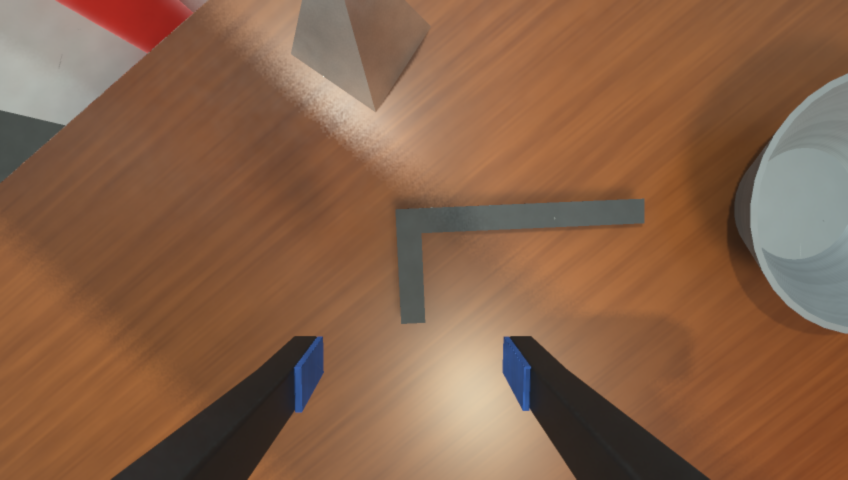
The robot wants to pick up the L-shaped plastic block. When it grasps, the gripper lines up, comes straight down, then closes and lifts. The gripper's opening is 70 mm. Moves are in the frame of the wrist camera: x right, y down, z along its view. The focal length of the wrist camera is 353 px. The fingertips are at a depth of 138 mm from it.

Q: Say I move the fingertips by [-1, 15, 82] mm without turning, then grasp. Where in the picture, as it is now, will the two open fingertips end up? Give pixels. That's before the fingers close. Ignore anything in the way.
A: [359, 335] and [471, 335]

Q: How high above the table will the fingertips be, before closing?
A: 3 mm

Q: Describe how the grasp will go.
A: The fingers miss it, and close on air.

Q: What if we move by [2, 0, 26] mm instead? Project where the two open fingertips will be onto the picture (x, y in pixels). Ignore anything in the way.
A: [345, 336] and [495, 335]

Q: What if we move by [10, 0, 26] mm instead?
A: [360, 336] and [511, 336]
